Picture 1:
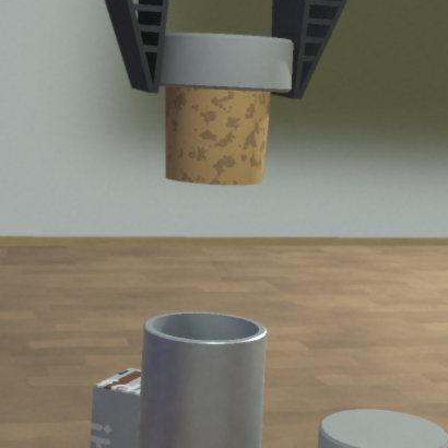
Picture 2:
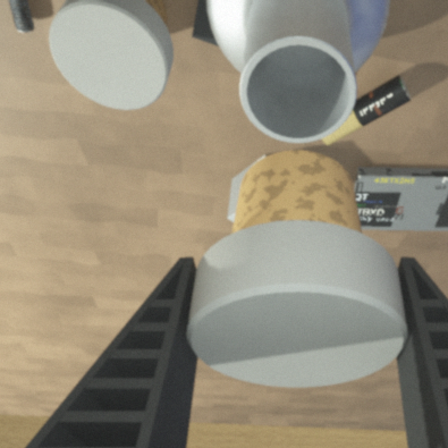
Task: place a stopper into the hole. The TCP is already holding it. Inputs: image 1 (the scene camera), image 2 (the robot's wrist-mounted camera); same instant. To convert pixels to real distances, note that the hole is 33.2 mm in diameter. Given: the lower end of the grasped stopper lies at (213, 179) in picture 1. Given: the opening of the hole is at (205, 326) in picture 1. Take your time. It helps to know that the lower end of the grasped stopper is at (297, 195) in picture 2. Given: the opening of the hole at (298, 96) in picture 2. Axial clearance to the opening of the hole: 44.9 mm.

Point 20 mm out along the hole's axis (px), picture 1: (208, 260)
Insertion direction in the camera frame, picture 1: [-0.05, 1.00, -0.05]
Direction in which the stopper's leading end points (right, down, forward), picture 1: [-0.05, 1.00, -0.05]
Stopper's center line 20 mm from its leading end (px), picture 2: (297, 255)
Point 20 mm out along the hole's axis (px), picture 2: (298, 135)
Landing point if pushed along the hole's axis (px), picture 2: (297, 96)
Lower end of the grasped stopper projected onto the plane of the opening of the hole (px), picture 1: (206, 326)
